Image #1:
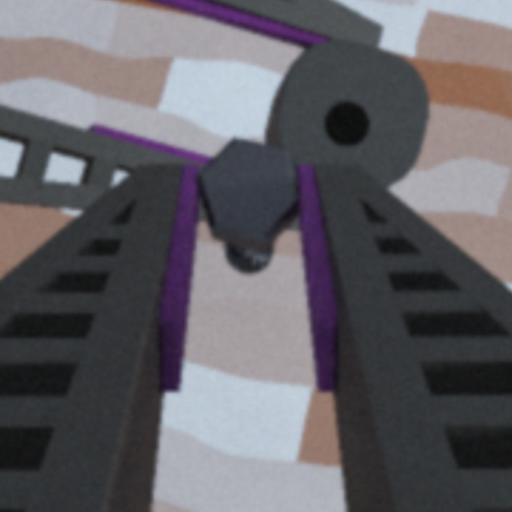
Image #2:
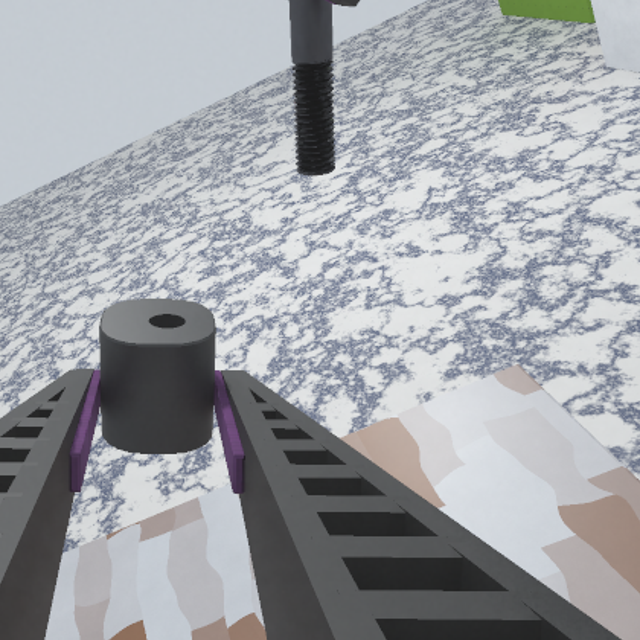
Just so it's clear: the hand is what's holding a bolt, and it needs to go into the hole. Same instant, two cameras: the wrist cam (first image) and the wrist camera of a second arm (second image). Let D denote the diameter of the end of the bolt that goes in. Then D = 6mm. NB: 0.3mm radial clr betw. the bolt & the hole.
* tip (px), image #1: (249, 250)
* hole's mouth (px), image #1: (346, 123)
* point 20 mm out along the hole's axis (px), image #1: (368, 104)
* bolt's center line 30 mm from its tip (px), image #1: (249, 194)
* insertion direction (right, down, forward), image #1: [-0.08, 0.23, 0.97]
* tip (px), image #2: (315, 170)
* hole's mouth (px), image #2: (167, 321)
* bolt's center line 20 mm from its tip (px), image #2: (311, 34)
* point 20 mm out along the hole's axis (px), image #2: (168, 212)
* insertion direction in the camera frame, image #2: [0.00, 0.95, 0.31]
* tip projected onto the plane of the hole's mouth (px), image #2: (302, 347)
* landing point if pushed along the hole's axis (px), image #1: (234, 257)
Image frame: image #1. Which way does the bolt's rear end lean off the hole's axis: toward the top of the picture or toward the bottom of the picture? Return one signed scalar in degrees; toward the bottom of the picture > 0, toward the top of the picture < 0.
-8
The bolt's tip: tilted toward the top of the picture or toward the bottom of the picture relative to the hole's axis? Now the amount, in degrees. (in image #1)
down, 8 degrees
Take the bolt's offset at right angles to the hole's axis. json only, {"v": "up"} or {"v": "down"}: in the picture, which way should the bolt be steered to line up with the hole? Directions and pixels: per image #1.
{"v": "up"}
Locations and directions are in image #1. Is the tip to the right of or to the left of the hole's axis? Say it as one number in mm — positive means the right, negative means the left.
-16.2
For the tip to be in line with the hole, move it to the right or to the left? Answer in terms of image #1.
right
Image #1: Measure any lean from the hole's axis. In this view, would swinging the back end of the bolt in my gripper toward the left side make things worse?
Yes
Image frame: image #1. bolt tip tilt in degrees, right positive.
4
